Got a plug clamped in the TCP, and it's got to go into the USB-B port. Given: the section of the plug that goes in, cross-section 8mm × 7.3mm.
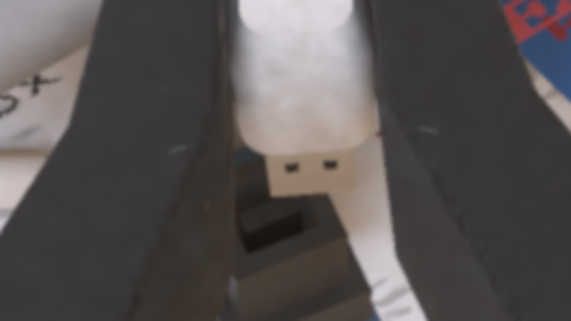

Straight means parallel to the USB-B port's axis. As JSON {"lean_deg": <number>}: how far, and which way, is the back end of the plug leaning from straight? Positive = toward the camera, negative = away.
{"lean_deg": -3.0}
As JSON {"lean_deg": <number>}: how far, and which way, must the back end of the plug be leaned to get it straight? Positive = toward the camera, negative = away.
{"lean_deg": 3.0}
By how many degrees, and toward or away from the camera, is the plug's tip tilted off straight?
3.0 degrees, toward the camera.
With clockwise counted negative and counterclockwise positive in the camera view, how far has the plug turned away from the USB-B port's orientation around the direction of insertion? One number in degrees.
-19.9°
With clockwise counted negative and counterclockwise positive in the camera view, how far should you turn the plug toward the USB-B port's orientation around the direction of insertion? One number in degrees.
+19.9°
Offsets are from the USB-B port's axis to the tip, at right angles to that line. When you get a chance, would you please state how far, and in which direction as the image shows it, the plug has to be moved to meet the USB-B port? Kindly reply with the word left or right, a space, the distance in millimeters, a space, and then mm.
left 4.4 mm
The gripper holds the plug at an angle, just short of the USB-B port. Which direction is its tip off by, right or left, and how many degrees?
Right, 1.5 degrees
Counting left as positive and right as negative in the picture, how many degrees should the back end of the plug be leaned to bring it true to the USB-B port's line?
-1.5°
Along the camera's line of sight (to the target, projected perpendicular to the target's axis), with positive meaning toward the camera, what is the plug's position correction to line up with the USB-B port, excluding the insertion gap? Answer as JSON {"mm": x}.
{"mm": -2.4}
